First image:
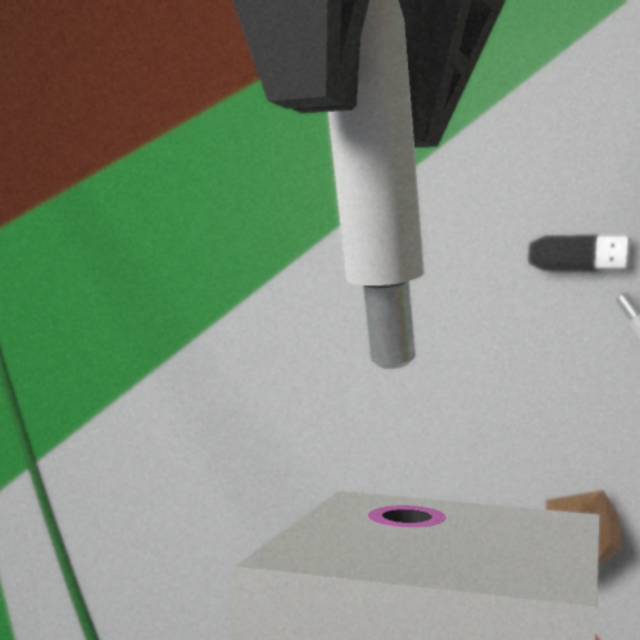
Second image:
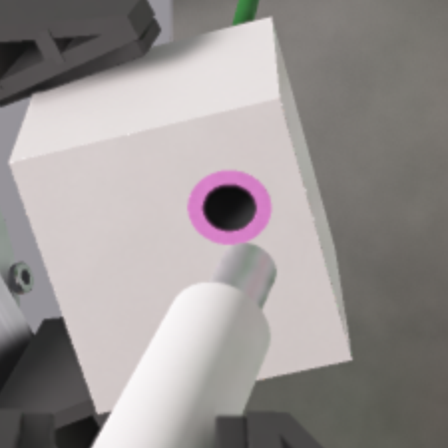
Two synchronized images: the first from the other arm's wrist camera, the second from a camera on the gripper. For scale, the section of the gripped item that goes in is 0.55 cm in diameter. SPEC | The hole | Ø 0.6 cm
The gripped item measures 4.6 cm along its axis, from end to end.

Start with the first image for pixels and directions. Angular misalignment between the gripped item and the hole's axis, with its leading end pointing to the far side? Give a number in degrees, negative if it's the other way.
14
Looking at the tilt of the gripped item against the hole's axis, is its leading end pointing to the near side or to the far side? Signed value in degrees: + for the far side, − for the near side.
14
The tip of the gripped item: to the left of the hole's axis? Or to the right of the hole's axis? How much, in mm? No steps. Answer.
2 mm left
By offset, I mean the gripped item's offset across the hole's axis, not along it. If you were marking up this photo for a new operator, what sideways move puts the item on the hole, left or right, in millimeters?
Right, 2 mm
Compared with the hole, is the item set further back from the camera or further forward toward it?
Further back
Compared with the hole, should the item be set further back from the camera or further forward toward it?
Further forward
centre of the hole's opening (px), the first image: [407, 516]
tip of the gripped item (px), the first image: [393, 363]
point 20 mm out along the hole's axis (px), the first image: [414, 348]
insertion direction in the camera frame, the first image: [-0.04, 1.00, 0.05]
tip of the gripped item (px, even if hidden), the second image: [250, 263]
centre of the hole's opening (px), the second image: [229, 207]
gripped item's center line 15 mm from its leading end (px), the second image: [206, 354]
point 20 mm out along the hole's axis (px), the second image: [230, 311]
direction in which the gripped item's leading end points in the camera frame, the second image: [0.30, -0.31, 0.90]
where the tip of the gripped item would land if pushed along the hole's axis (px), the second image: [247, 177]
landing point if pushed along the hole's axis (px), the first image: [388, 507]
